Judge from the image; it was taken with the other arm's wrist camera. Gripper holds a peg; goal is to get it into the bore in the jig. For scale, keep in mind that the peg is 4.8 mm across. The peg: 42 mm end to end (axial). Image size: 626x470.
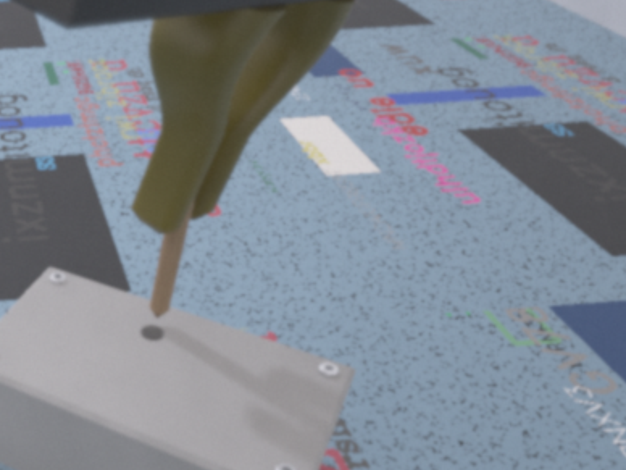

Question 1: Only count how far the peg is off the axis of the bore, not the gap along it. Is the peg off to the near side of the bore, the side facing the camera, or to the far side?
far
